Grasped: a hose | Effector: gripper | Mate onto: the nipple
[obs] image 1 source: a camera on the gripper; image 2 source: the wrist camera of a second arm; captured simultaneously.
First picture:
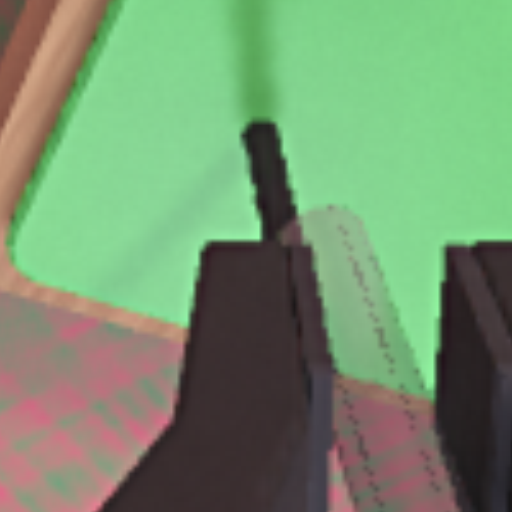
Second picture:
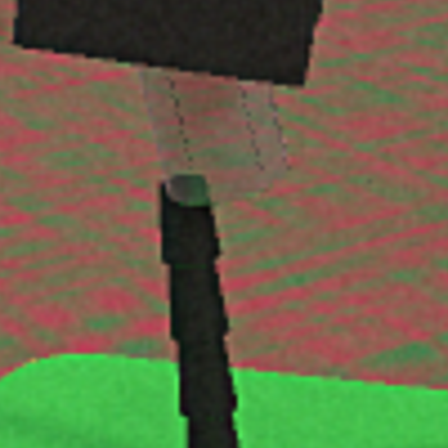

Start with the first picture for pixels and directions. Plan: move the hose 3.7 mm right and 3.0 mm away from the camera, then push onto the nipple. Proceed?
No. That move goes the wrong way. Tilt the hose's back end 3° left and 7° towards the camera, pivoting on its leading end. Move the hose 3.7 mm left and 3.0 mm away from the camera. Then push it straight on.
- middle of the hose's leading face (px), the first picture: (320, 238)
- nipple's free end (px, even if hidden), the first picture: (288, 264)
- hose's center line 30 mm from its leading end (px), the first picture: (402, 480)
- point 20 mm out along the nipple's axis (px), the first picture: (318, 400)
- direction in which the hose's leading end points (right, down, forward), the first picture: [-0.16, -0.65, 0.74]
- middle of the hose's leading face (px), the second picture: (229, 181)
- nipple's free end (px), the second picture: (182, 182)
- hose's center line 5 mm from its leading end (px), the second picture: (214, 118)
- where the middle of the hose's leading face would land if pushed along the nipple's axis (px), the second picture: (230, 190)
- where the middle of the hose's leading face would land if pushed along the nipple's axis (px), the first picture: (319, 233)
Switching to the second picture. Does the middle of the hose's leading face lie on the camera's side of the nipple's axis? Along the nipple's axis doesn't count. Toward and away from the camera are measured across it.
yes
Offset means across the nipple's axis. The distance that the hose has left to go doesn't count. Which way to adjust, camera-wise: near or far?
Far.
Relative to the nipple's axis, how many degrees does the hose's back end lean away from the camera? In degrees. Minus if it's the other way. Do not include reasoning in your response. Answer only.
-4
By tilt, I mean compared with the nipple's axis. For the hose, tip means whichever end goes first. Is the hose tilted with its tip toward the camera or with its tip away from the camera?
It's tilted 4° with its tip away from the camera.
